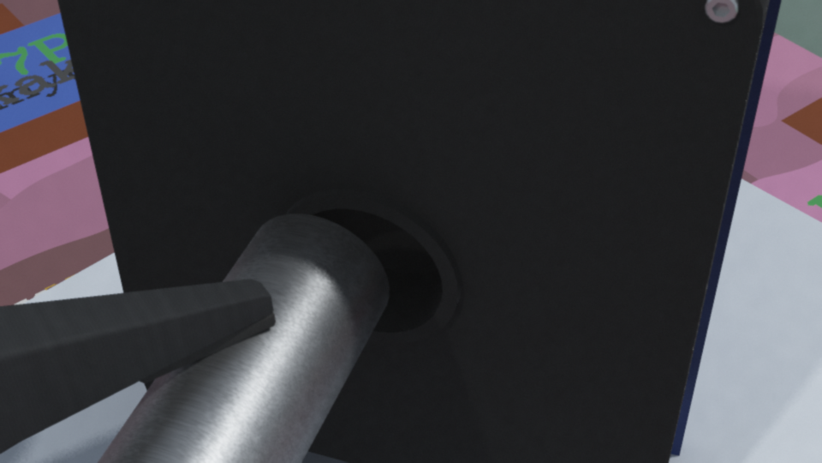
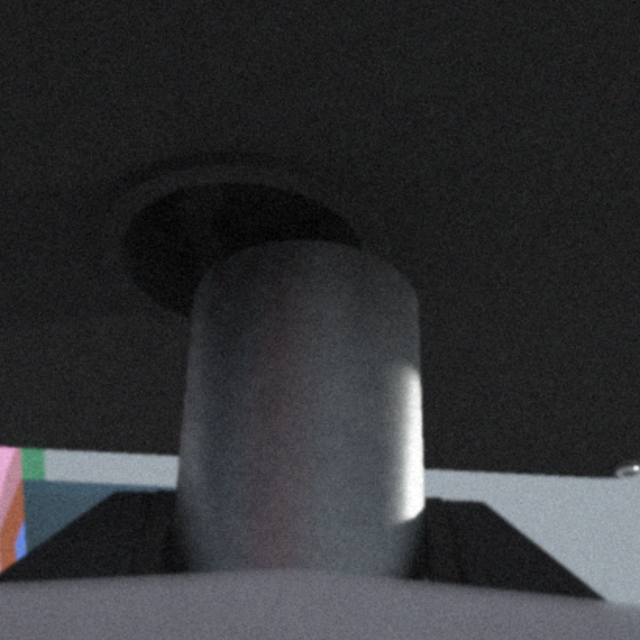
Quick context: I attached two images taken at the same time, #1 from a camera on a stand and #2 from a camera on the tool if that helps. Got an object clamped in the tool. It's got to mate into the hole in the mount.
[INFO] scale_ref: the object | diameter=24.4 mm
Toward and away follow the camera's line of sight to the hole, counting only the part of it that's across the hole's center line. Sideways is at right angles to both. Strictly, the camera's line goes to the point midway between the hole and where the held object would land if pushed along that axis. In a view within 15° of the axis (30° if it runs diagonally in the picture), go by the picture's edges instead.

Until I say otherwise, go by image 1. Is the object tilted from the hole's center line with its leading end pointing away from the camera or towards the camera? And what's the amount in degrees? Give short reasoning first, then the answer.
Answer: Leading end at [320, 272]
30 mm back along its center line: [238, 404]
If it were straight, that would be at [244, 406]
The difference has a component of 1.9 px away from the camera
At about 3.88 px/mm, that's 1.9 / 3.88 = 0.5 mm
Its rear end leans asin(0.5 / 30) = 1° that way, so its leading end points towards the camera
So: towards, 1°
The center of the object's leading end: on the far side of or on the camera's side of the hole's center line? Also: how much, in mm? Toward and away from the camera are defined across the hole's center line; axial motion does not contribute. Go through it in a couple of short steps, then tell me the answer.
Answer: Image 1: leading end at [320, 272], hole at [364, 273]
Image 2: leading end at [305, 311], hole at [243, 262]
Let g be the gap along the axis, d the offset away from image 1's camera, and s the offset to the right in image 1
s ≈ -6.6 mm
In image 1 it looks 3.2 mm out along the axis: 0.74 g + 0.67 d + 0.01 s = 3.2
In image 2 it looks 4.8 mm out along the axis: 0.81 g - 0.21 d + 0.55 s = 4.8
Solving: g = 9.1 mm, d = -5.1 mm
So: camera's side, 5.1 mm
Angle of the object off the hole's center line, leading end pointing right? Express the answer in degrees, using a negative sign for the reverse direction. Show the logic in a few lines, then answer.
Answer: Leading end at [320, 272]
30 mm back along its center line: [238, 404]
If it were straight, that would be at [244, 406]
The difference has a component of 5.8 px left
At about 6.8 px/mm, that's 5.8 / 6.8 = 0.9 mm
Its rear end leans asin(0.9 / 30) = 2° that way, so its leading end points right
So: +2
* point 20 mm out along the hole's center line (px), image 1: [321, 354]
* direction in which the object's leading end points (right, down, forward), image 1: [0.35, -0.63, 0.69]
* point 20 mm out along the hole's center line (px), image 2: [233, 413]
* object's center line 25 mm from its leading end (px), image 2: [298, 519]
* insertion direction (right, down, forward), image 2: [0.02, -0.88, 0.48]
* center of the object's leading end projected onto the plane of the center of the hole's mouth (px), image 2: [308, 244]
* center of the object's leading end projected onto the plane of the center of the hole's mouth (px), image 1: [340, 236]
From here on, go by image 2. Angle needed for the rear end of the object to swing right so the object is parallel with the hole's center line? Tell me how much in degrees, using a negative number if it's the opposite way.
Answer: 0
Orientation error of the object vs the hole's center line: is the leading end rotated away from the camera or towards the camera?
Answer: away
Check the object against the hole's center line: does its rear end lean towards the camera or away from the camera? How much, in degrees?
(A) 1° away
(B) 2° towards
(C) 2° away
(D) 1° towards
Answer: B
